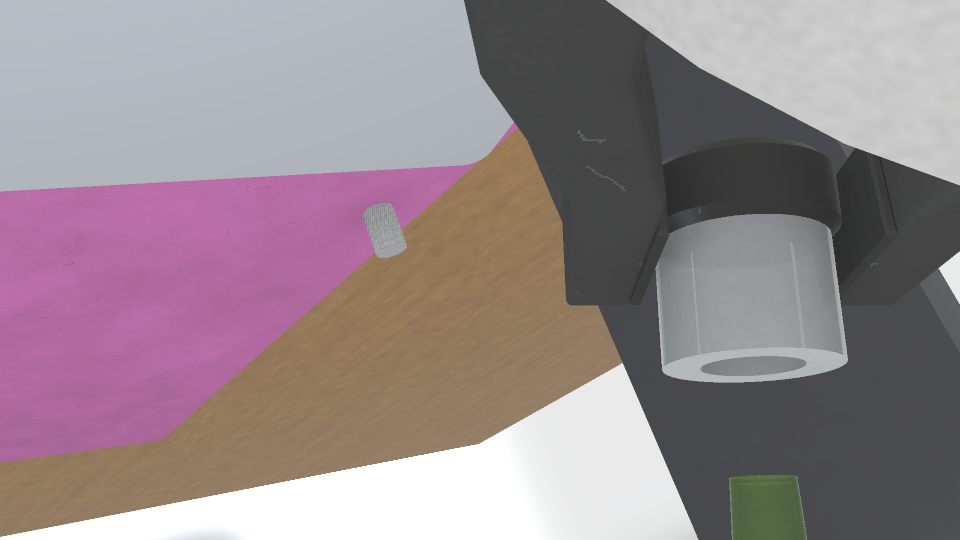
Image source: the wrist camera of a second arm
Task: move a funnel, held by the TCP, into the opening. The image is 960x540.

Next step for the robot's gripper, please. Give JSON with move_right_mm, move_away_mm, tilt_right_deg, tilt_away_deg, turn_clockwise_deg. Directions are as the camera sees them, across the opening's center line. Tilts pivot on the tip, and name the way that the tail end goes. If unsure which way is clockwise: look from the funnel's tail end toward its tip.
{"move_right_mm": 0.0, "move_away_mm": -0.1, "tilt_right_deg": 0, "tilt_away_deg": 0, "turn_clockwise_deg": 0}
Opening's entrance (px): (752, 366)
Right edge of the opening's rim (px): (806, 363)
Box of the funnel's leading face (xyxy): [729, 474, 796, 479]
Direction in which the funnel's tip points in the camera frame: [-0.01, -0.95, 0.30]
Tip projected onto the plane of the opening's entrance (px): (752, 366)
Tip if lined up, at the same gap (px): (763, 477)
